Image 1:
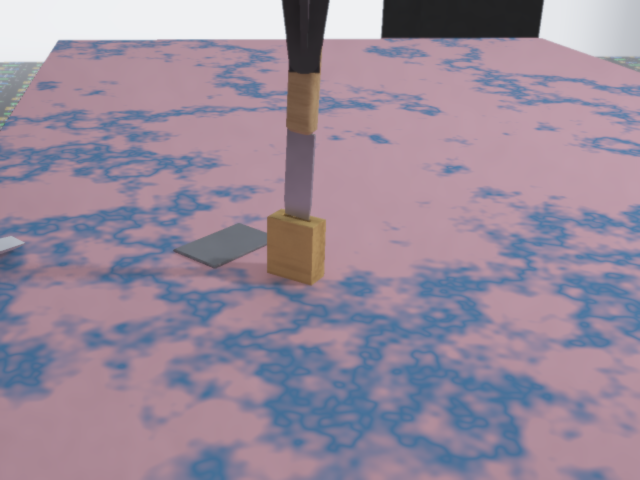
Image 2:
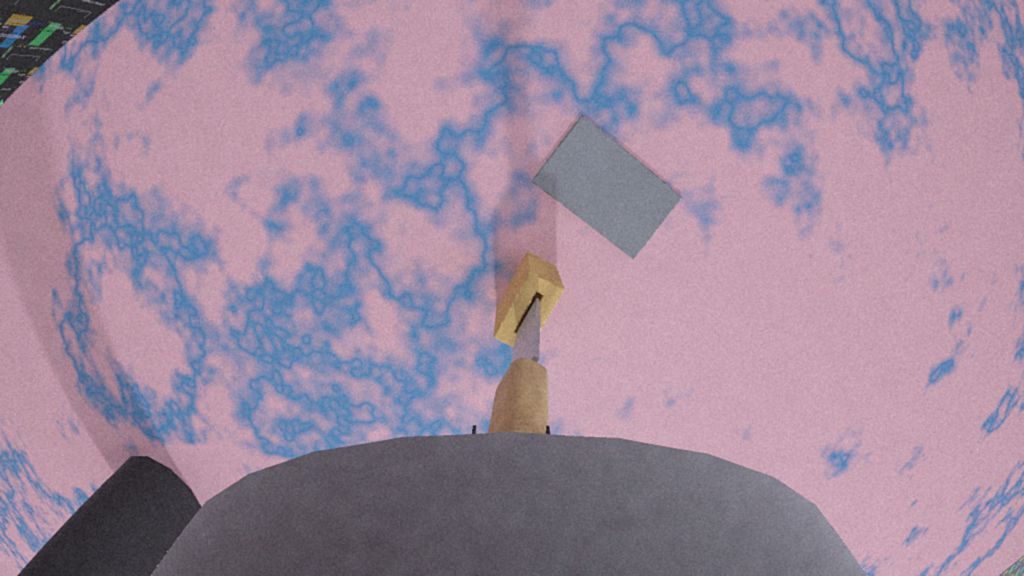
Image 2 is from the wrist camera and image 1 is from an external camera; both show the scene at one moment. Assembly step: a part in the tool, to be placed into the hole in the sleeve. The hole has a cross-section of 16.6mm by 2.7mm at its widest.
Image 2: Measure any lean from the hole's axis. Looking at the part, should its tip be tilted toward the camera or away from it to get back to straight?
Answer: away
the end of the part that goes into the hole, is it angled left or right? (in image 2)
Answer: right
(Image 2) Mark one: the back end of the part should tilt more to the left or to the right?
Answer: right
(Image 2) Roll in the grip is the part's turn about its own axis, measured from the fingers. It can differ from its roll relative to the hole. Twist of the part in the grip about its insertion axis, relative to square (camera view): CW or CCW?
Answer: CW
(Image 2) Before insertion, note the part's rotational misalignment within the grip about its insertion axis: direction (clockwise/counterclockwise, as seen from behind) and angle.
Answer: Clockwise, 27°
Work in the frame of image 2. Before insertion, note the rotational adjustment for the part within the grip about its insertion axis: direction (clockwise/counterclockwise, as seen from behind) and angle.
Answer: Counterclockwise, 27°
